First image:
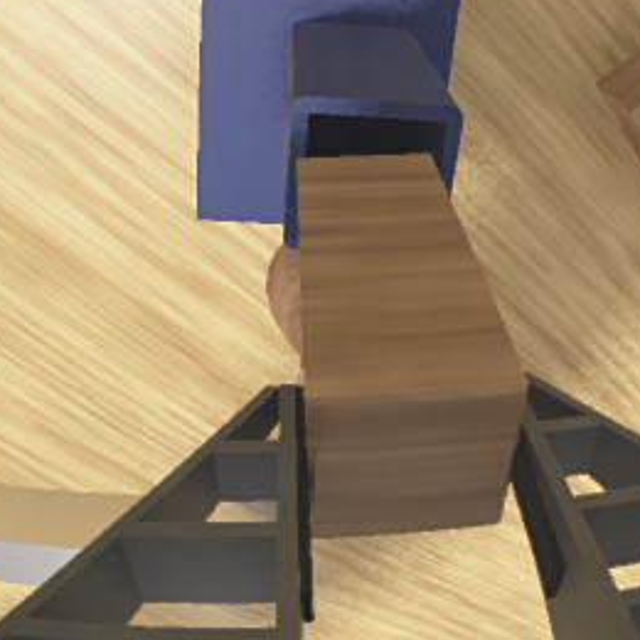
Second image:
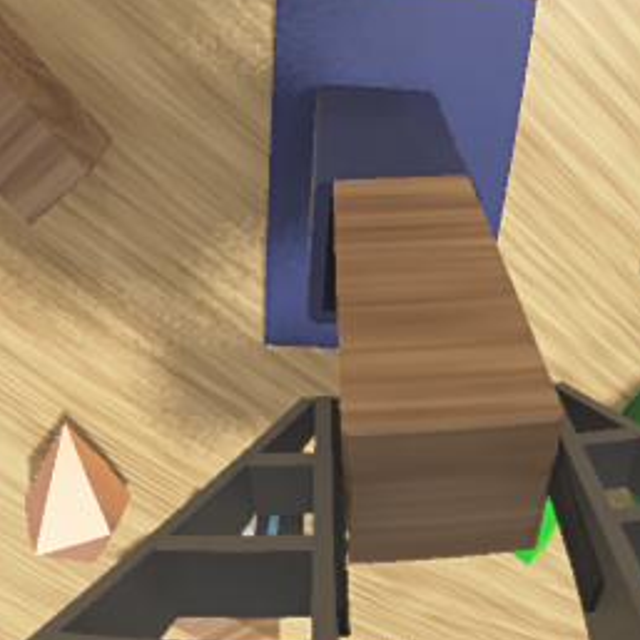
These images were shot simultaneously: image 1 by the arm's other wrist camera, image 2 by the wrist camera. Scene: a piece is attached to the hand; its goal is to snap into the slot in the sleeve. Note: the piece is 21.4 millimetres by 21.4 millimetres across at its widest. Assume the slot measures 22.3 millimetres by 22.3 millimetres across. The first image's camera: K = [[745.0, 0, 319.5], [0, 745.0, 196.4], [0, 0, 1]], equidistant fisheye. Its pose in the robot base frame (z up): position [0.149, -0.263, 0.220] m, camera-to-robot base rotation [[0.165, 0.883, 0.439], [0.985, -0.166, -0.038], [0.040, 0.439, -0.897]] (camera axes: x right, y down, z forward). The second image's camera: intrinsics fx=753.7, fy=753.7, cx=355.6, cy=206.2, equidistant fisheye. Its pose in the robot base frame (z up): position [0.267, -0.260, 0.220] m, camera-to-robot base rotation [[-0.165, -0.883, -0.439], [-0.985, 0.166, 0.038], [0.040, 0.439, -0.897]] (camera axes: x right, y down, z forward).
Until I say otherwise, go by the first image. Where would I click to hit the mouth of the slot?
(371, 180)
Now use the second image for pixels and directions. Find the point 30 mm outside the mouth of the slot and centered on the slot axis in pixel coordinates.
(409, 369)
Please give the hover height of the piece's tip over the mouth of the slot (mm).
1.4
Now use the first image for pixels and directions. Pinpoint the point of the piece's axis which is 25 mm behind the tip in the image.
(380, 298)
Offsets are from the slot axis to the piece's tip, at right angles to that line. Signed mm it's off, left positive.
2.4 mm
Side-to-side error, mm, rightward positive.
-2.4 mm
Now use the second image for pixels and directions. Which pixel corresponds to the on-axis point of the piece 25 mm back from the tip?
(417, 322)
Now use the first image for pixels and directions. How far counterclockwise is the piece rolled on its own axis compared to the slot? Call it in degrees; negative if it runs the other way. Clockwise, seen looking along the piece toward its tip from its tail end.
6.1
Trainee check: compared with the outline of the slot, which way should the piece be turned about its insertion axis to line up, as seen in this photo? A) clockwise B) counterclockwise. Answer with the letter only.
A
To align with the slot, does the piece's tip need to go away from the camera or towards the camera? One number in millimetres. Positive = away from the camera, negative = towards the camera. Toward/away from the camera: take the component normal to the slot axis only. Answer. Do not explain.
-5.0
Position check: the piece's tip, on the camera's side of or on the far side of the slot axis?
Far side
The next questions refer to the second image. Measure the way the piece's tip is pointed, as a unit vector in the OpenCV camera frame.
[-0.04, -0.44, 0.90]
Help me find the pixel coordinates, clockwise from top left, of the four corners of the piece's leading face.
(337, 182), (463, 177), (458, 284), (341, 289)
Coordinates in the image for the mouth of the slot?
(391, 259)
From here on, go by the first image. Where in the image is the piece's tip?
(363, 214)
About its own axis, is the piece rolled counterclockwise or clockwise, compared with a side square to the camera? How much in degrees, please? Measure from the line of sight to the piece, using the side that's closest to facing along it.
10.1° clockwise
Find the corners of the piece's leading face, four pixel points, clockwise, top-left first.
(300, 160), (425, 155), (421, 263), (304, 268)
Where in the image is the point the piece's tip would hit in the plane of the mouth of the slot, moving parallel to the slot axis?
(362, 210)
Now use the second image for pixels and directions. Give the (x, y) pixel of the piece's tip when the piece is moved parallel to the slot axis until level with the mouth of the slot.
(399, 231)
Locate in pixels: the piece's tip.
(400, 235)
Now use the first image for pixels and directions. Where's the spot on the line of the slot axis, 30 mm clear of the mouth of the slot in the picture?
(394, 278)
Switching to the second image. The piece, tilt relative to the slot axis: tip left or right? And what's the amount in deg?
0.0°
